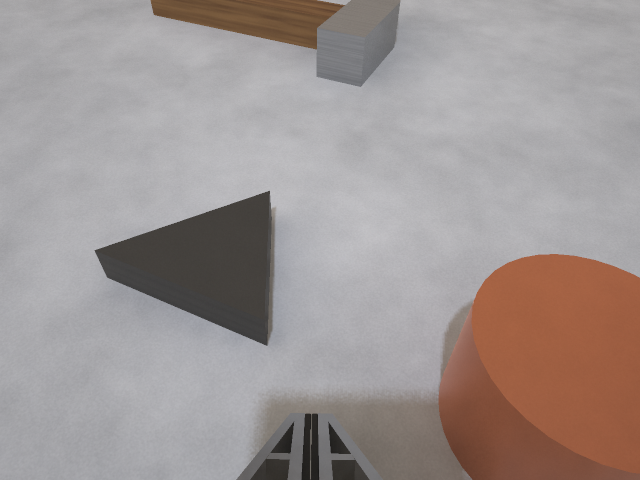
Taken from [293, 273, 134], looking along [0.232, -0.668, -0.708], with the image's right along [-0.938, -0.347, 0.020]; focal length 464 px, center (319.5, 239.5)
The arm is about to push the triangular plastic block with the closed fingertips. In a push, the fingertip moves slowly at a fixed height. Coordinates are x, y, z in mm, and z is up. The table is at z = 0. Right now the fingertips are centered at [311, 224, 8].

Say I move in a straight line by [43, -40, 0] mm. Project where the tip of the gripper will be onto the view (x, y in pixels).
[237, 282]

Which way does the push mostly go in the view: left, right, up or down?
up

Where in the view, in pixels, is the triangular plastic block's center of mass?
[213, 261]

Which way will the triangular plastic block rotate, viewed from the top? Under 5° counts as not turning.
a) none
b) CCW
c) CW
b
